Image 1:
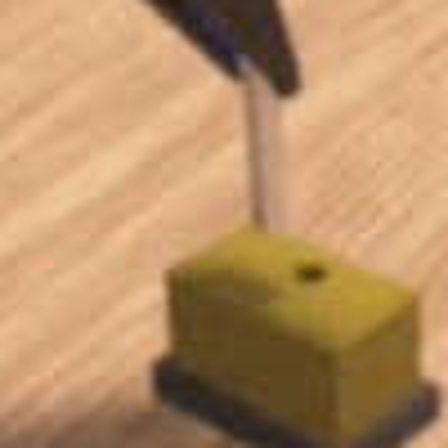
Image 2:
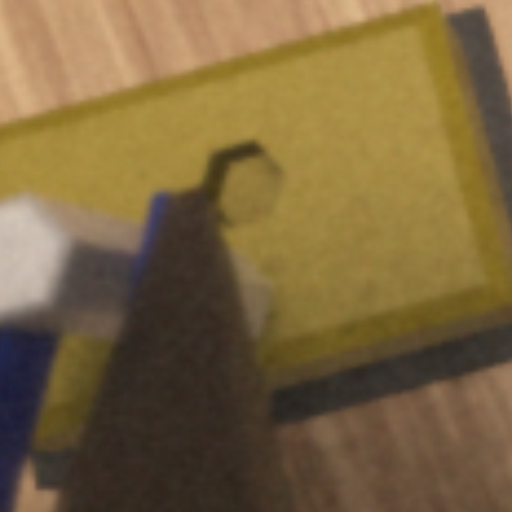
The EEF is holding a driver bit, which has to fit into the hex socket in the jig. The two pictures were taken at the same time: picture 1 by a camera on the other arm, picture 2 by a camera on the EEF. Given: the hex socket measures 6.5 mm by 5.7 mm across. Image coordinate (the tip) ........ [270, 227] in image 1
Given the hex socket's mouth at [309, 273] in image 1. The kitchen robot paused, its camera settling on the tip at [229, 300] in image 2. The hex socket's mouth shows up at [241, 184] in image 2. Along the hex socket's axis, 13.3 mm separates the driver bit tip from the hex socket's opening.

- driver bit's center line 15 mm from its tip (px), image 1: [265, 145]
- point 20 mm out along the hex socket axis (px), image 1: [307, 171]
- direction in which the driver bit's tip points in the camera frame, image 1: [0.06, 0.88, 0.48]
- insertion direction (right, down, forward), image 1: [0.03, 0.86, 0.50]
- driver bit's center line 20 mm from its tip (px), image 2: [146, 284]
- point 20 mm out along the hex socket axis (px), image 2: [182, 151]
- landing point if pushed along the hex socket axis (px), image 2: [265, 311]
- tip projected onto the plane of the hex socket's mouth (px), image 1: [272, 296]

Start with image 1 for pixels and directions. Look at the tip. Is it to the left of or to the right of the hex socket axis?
left

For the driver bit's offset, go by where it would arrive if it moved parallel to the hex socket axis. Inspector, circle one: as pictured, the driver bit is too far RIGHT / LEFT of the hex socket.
Left

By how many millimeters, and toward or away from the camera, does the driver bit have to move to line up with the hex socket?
6 mm away from the camera.

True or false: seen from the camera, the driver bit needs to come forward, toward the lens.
False

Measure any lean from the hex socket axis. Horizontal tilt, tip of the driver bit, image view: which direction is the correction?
Left
